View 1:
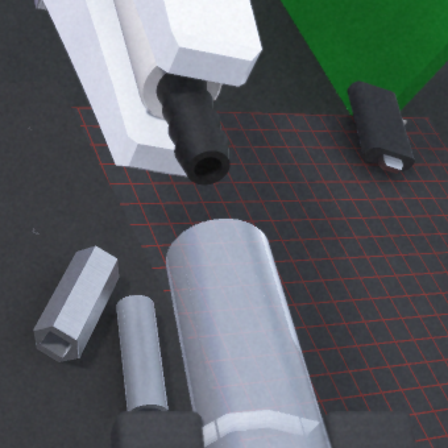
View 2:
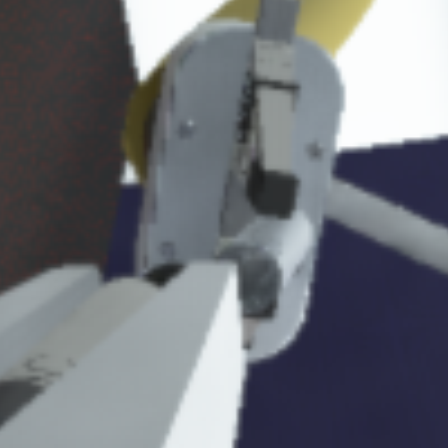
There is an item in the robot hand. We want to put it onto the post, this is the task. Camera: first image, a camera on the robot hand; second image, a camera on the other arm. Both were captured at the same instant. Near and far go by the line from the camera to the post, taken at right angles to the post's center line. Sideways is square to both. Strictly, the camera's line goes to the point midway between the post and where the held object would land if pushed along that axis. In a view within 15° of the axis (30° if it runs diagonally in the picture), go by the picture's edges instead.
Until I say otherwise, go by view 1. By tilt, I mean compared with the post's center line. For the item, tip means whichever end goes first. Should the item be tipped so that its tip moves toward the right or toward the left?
Its tip should move toward the left.

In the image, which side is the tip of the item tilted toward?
Right

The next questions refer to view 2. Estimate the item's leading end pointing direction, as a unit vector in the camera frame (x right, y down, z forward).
[0.00, 0.26, -0.96]

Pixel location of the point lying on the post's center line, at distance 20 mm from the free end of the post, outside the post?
(203, 253)

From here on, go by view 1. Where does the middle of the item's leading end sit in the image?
(216, 255)

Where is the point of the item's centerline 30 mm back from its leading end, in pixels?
(258, 428)

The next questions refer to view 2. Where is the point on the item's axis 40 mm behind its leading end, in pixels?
(278, 239)

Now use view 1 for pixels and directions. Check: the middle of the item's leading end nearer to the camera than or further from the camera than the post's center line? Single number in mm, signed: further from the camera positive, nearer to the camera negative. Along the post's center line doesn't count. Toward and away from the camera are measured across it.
-9.5

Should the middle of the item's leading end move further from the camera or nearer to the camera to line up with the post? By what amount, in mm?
further, 9.5 mm

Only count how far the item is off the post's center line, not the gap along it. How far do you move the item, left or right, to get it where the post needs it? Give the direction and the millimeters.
2.8 mm right

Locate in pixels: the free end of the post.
(208, 168)

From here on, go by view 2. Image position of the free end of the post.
(175, 282)

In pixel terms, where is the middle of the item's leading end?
(246, 277)

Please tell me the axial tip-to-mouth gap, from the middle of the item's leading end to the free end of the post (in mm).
29.5 mm

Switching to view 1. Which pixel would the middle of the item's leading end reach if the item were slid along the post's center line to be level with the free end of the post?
(178, 132)

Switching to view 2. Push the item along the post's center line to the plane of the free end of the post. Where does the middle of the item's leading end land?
(213, 324)

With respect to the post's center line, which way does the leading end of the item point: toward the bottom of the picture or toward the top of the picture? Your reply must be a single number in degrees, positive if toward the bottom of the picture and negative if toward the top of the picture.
-3

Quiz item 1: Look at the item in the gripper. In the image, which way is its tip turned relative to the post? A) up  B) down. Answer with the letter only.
A
